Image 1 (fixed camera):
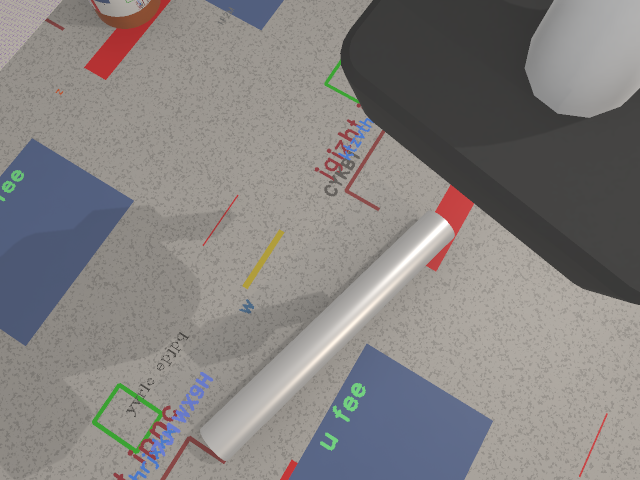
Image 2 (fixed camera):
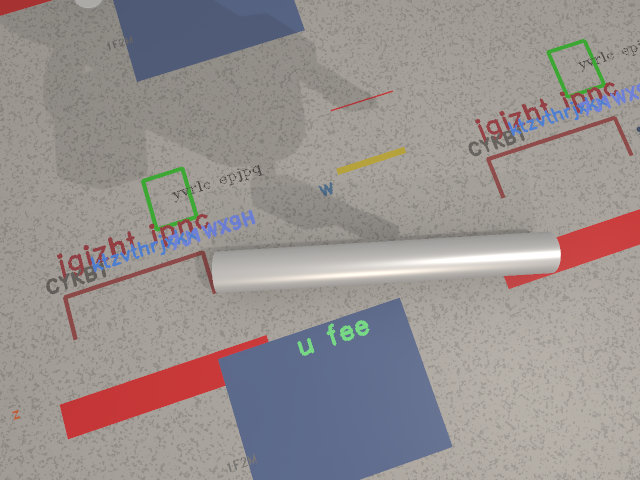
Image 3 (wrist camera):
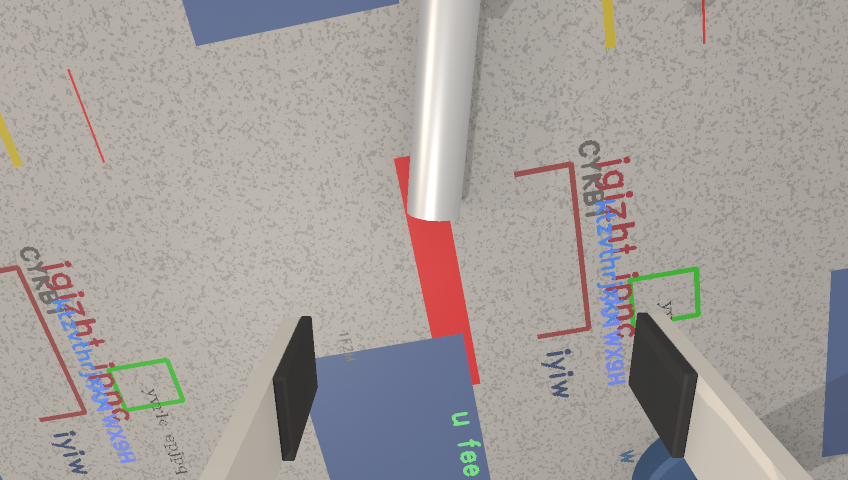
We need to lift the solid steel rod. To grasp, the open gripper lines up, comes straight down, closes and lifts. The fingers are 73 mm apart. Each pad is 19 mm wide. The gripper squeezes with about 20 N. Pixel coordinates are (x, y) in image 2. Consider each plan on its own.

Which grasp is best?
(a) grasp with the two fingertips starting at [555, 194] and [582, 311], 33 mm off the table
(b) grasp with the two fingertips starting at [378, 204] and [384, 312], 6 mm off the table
(b)

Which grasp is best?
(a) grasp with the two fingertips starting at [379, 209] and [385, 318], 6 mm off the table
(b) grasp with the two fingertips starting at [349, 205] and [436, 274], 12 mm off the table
(a)
